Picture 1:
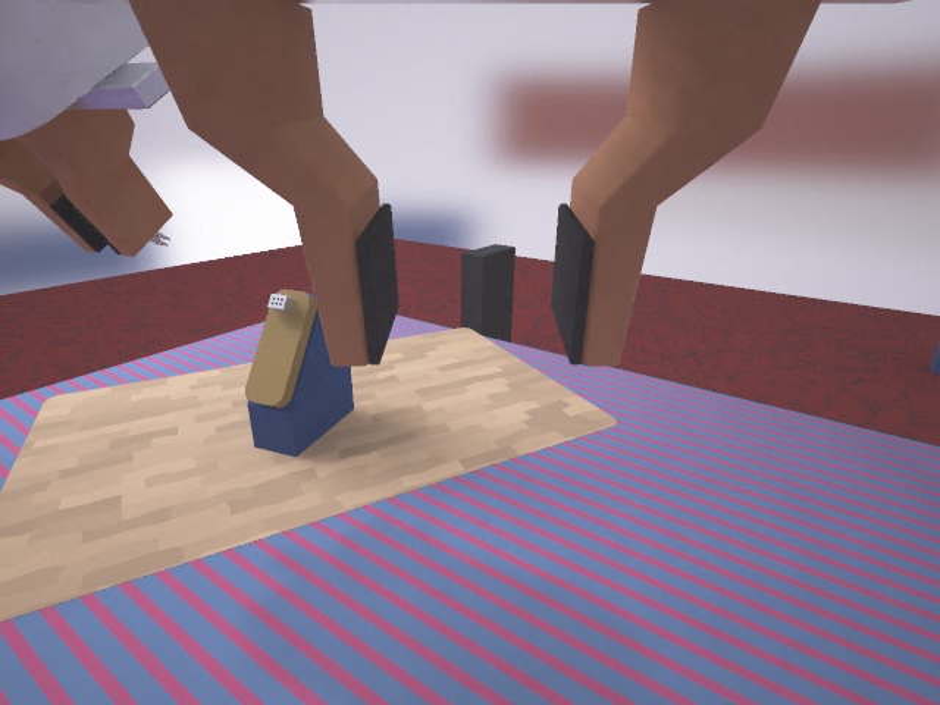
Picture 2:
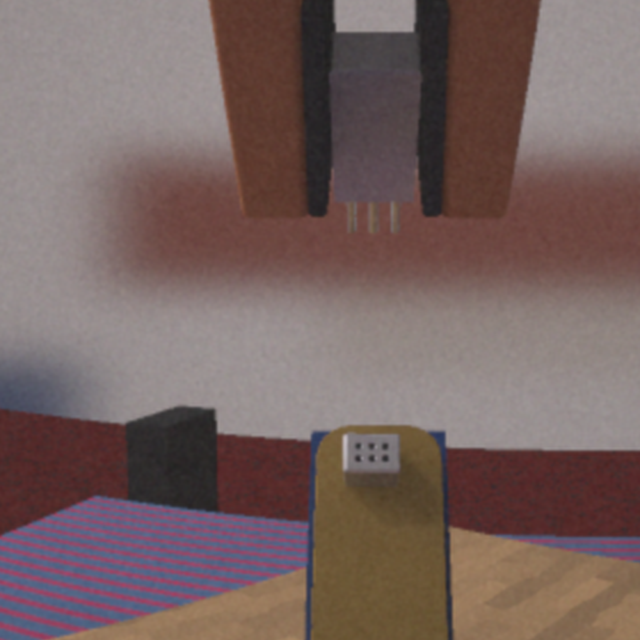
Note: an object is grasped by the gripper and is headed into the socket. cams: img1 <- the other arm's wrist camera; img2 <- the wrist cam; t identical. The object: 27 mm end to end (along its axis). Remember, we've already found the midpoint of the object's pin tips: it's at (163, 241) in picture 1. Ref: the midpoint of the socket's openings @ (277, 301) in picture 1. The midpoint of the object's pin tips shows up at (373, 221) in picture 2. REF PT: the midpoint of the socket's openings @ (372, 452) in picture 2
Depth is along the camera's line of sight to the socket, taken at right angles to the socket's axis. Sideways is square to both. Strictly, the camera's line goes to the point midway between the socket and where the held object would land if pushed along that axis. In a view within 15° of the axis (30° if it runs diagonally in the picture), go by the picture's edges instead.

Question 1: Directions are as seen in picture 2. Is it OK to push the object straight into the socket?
Yes. It's lined up and straight, so slide it straight in.
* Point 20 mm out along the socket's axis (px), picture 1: (251, 288)
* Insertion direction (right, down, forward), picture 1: [0.26, 0.25, 0.93]
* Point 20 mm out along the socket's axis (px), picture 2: (372, 407)
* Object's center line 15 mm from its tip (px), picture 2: (374, 134)
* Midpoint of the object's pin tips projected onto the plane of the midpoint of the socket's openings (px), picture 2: (371, 452)
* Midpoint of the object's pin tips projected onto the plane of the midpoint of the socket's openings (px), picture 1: (276, 301)
